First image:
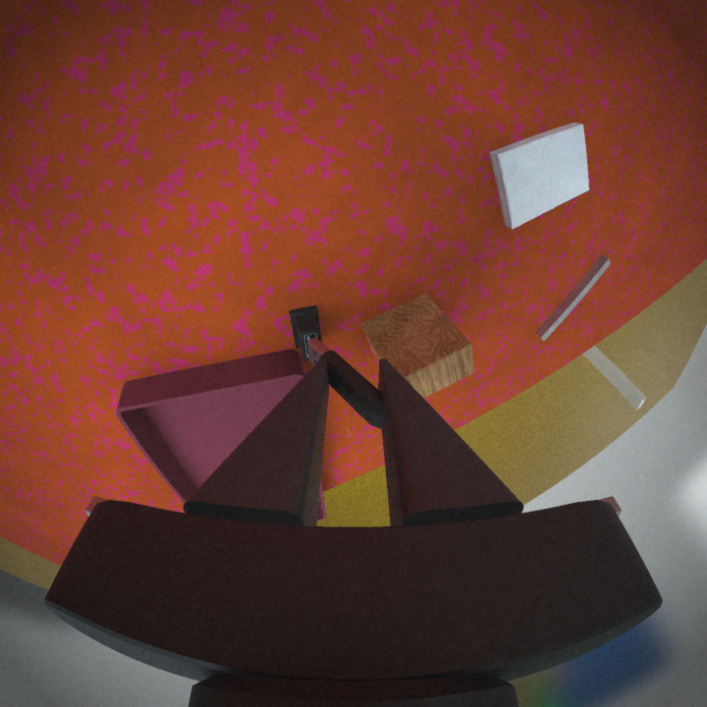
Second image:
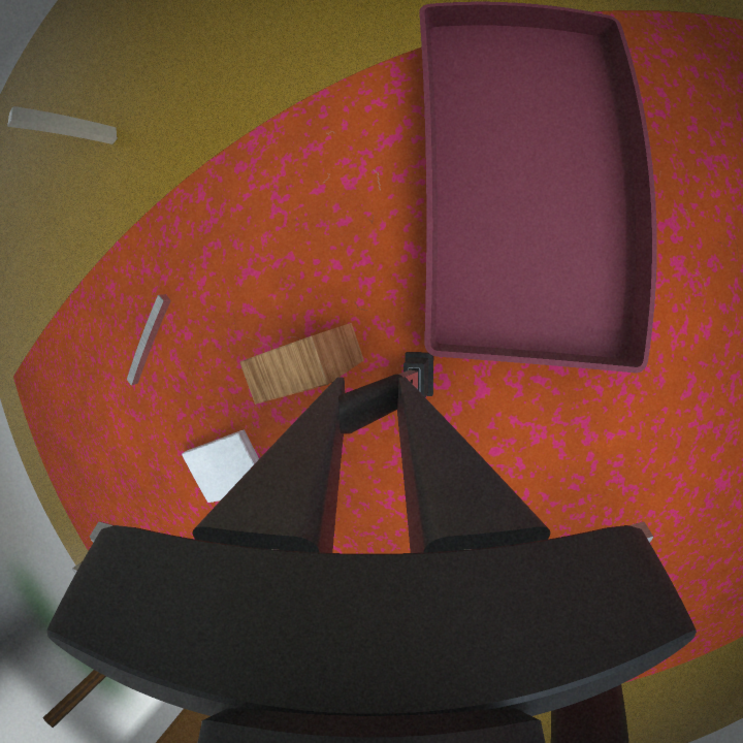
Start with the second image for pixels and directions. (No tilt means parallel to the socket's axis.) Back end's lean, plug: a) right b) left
b
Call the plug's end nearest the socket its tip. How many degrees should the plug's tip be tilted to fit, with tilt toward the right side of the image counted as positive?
-20°
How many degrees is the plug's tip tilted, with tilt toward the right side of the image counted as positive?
20°
